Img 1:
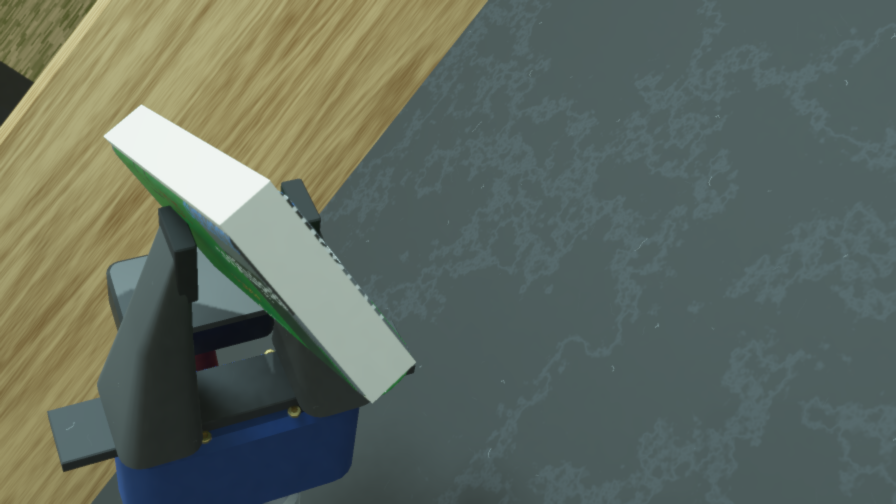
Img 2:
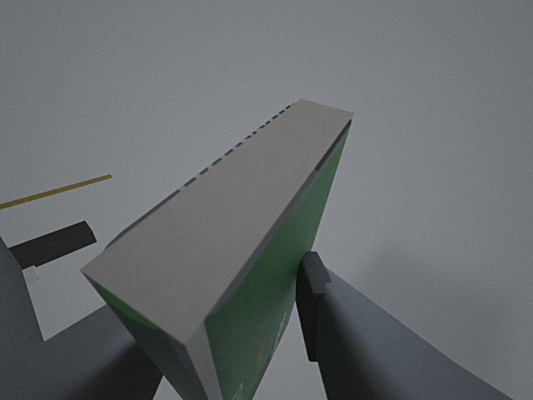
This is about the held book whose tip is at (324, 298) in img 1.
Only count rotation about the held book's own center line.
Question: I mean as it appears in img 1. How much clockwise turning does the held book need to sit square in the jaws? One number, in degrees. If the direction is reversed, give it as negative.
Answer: 29.5
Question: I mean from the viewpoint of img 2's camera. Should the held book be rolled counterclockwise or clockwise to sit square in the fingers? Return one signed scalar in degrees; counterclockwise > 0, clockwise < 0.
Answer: 29.5
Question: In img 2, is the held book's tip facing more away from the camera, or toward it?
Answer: Away
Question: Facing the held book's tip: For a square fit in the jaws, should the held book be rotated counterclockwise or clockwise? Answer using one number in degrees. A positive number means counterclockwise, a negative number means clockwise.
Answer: -29.5
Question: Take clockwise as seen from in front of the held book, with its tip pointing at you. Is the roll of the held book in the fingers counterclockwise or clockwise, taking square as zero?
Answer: Counterclockwise
